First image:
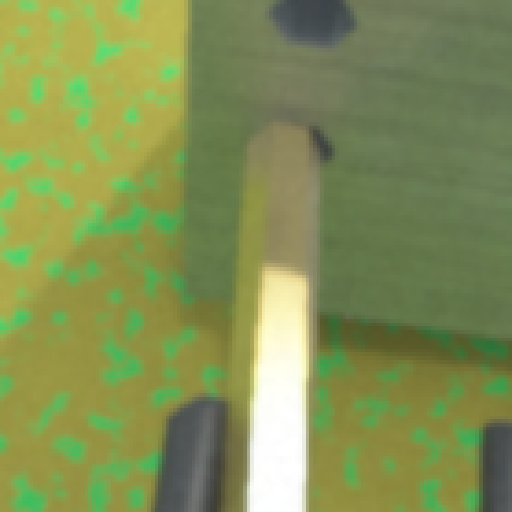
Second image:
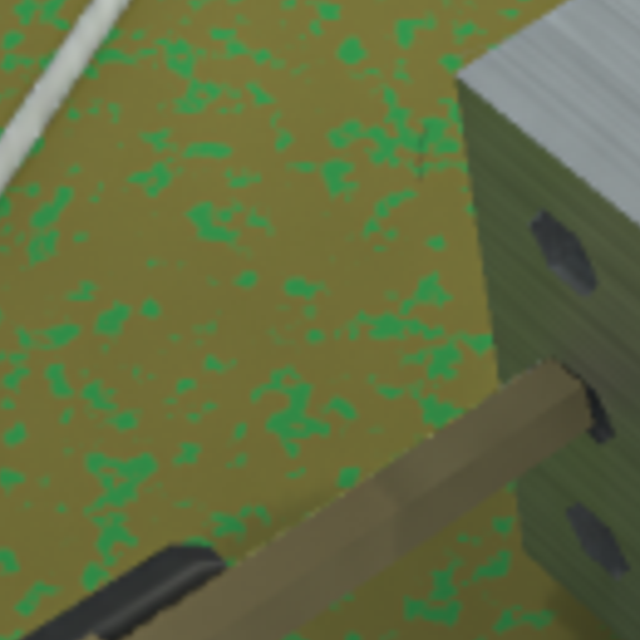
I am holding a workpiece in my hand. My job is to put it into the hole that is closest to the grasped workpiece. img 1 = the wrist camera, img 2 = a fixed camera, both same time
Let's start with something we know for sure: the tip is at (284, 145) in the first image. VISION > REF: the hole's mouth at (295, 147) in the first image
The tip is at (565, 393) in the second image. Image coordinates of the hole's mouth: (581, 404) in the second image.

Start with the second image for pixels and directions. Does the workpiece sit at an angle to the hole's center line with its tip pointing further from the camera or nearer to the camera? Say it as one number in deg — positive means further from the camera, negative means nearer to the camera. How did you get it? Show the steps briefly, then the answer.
If it were straight, the workpiece would be seen about 69° from end-on
It's seen about 59° from end-on
Its rear end leans 69 - 59 = 10° nearer to the camera, so its tip points further from the camera
=> +10
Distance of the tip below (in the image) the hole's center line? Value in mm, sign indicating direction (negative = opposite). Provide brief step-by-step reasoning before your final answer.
Tip at (565, 393), hole at (581, 404)
Gap along the axis ≈ 0.6 mm
Pushed straight in, it lands at (571, 389)
Its miss has a component of 17.7 px toward the top of the picture
Scale that way ≈ 12.22 px/mm
Offset = 17.7 / 12.22 = 1.4 mm
=> -1.4
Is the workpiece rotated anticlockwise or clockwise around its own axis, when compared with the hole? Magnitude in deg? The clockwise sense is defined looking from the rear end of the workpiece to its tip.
8 degrees clockwise
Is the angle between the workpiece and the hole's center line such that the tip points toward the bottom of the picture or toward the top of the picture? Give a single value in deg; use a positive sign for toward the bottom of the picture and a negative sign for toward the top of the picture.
+1
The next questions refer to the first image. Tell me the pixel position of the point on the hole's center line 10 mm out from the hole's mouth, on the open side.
(283, 227)
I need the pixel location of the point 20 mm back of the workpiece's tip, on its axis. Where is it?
(276, 295)
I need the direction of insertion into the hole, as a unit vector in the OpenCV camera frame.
[0.05, -0.87, 0.48]
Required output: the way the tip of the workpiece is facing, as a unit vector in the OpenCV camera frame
[-0.05, -0.80, 0.60]
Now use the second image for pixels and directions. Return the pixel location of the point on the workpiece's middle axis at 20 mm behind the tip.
(383, 516)
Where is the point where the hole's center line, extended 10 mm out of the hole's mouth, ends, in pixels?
(487, 471)
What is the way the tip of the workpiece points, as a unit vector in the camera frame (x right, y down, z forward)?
[0.63, -0.48, 0.61]
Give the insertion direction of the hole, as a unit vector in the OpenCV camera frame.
[0.70, -0.54, 0.47]
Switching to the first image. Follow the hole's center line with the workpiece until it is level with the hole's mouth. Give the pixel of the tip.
(285, 140)
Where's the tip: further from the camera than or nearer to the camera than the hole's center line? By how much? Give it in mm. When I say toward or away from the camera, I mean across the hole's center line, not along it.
0.9 mm nearer
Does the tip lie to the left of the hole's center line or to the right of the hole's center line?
left
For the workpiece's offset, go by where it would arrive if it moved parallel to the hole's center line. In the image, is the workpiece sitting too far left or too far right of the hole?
Left
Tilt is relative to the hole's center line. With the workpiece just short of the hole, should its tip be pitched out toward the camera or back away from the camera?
Out toward the camera
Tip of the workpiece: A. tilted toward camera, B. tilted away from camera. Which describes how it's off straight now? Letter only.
B
